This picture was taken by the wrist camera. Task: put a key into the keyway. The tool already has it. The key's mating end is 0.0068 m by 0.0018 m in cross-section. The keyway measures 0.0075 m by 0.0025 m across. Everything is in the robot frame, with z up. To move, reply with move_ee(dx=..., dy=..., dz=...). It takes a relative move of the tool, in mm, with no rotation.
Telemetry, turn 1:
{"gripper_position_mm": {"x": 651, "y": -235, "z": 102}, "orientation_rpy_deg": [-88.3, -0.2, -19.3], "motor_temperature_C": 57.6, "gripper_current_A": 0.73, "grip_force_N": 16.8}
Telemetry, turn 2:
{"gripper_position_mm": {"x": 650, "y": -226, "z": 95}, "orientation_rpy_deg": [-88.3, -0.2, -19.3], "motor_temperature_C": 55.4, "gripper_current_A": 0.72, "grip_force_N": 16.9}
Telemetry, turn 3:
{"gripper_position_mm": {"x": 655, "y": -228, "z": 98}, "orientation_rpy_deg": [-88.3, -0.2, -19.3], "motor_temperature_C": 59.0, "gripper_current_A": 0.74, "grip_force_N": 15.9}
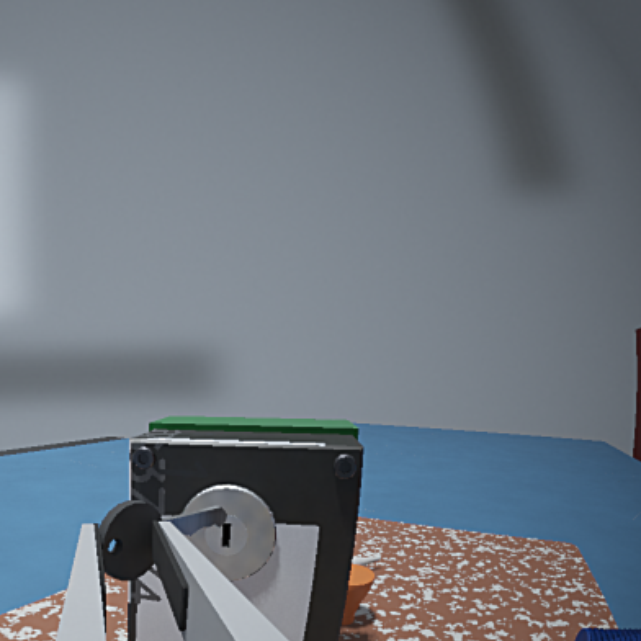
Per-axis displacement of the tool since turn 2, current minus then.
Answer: {"x": 5, "y": -2, "z": 3}

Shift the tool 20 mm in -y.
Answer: move_ee(dx=0, dy=-20, dz=0)
